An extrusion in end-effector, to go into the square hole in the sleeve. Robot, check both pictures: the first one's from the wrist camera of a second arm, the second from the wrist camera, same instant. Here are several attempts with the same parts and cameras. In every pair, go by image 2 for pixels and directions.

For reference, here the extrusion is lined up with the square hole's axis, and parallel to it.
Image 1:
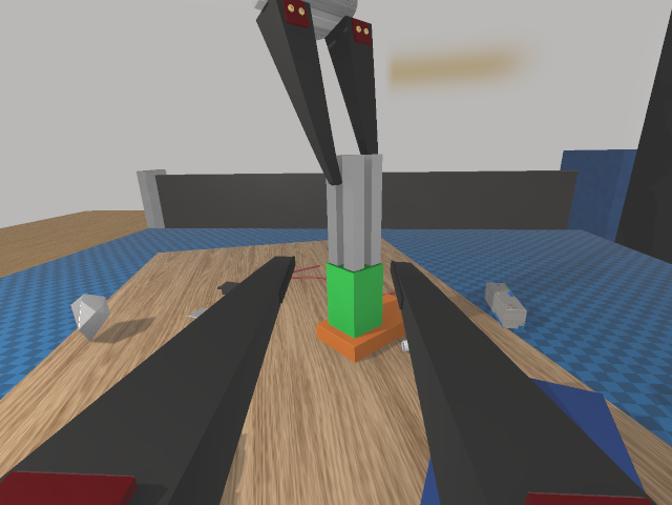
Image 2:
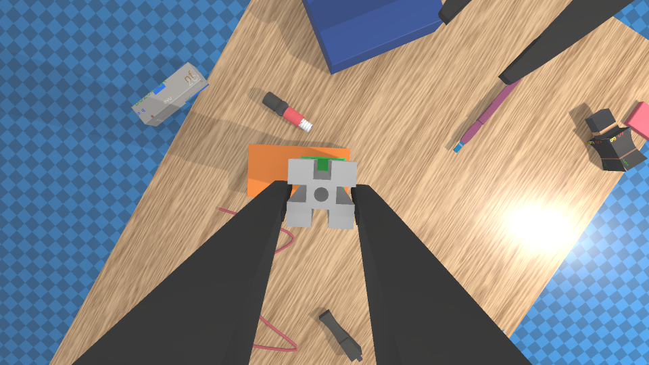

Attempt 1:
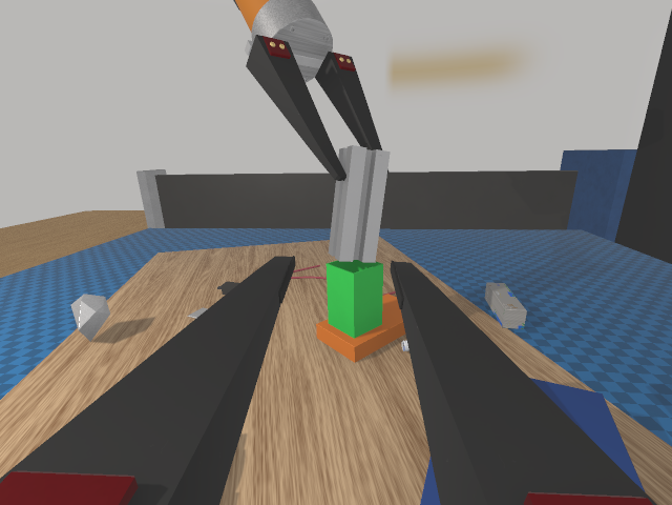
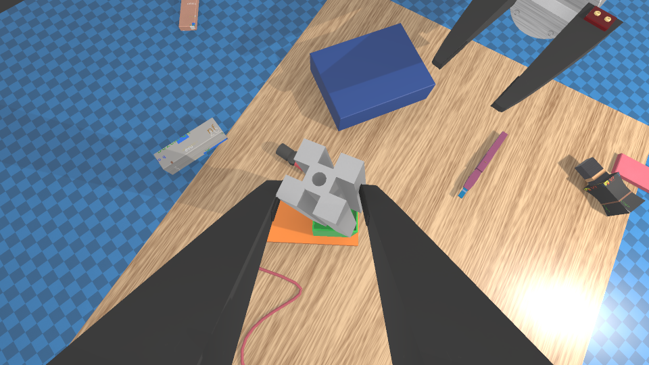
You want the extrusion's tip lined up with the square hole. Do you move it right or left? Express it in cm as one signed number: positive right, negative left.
-0.25
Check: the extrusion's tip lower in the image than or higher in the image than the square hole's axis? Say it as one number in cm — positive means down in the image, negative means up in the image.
0.18
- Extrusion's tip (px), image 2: [339, 209]

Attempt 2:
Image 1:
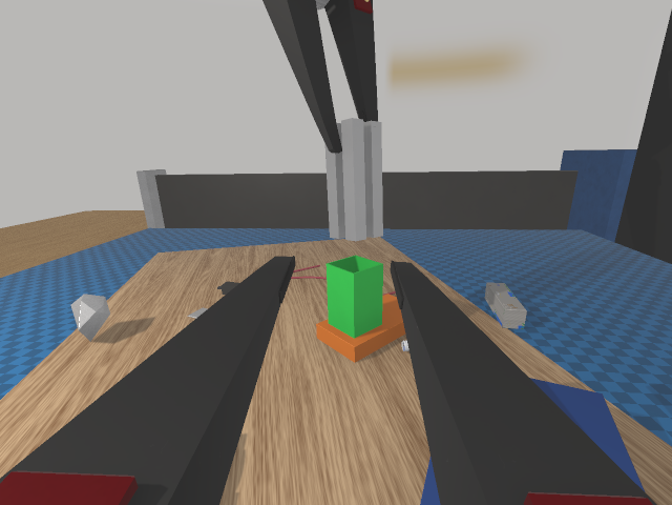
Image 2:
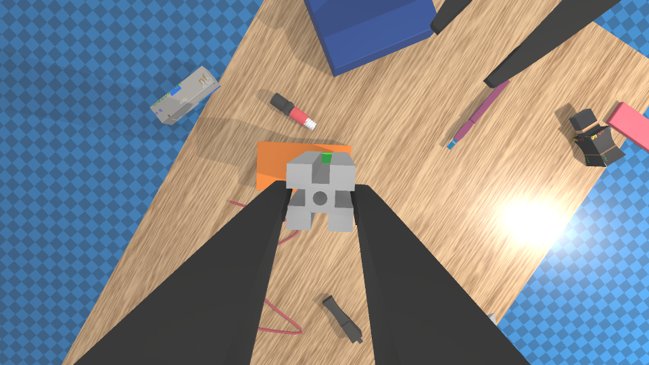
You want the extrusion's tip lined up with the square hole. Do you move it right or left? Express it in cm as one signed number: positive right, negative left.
-0.02
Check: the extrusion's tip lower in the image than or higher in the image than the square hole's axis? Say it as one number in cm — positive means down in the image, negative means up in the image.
-0.23
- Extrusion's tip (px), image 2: [326, 172]

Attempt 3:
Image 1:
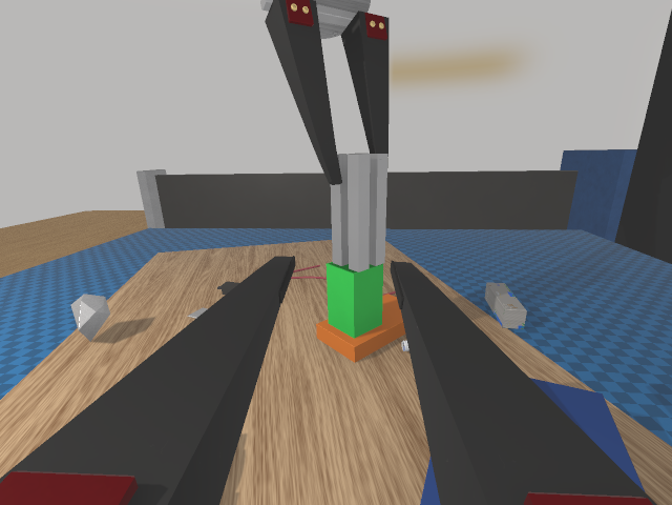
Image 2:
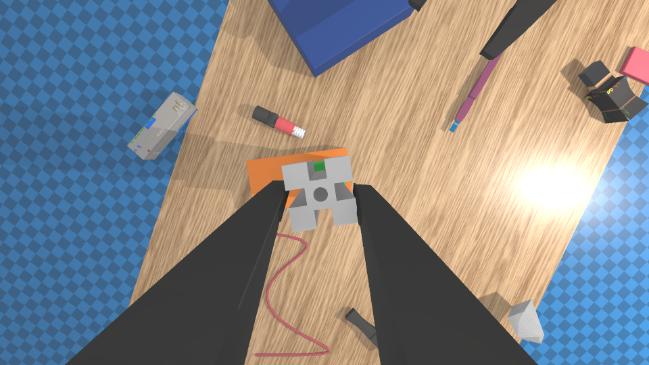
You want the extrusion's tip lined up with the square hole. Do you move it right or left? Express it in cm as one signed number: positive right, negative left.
0.12
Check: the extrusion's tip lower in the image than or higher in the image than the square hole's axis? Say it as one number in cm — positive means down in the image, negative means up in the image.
-0.40
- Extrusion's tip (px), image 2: [321, 179]

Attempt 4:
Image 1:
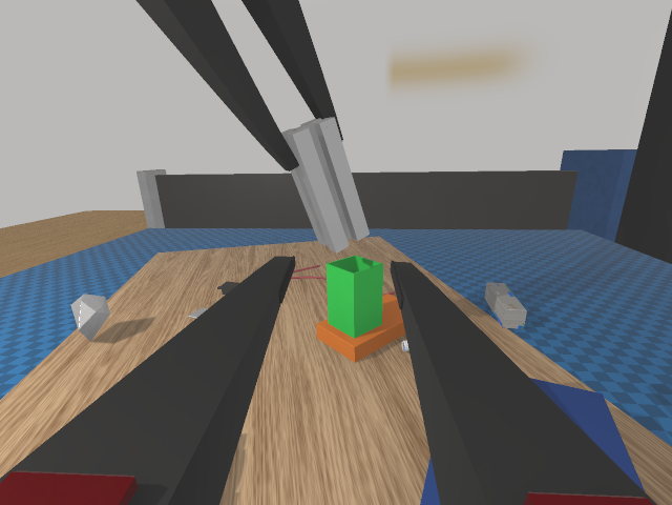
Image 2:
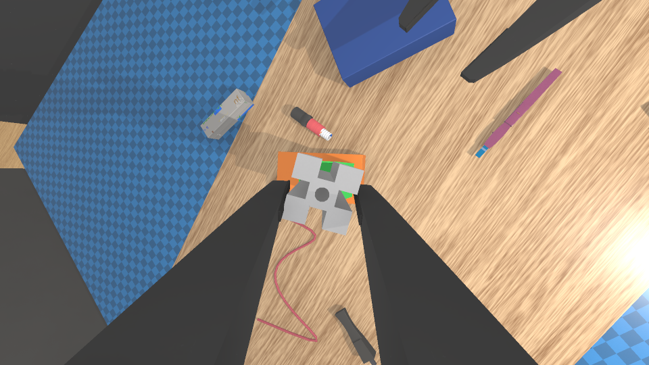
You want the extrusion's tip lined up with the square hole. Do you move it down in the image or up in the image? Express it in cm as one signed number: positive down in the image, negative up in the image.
0.05
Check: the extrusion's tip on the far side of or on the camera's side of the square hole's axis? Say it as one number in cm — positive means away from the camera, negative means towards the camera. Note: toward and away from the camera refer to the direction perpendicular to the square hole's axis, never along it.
-1.40
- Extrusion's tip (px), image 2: [322, 179]

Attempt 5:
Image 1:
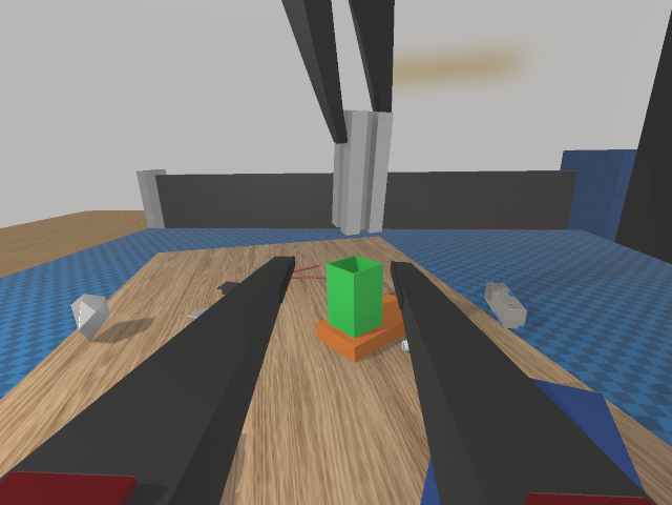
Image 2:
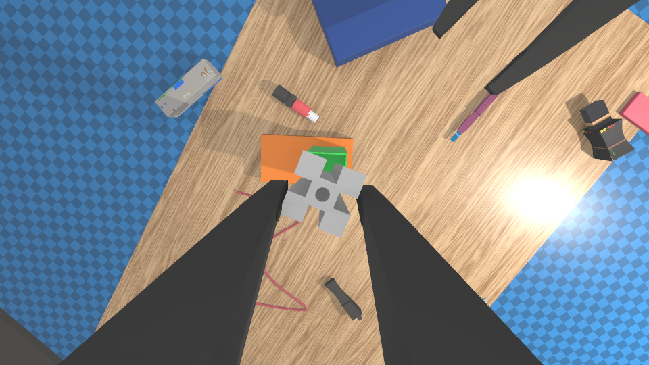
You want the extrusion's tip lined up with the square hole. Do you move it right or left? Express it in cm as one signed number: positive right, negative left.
0.20
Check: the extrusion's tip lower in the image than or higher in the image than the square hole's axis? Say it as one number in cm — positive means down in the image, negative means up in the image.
-0.01
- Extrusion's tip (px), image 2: [322, 179]
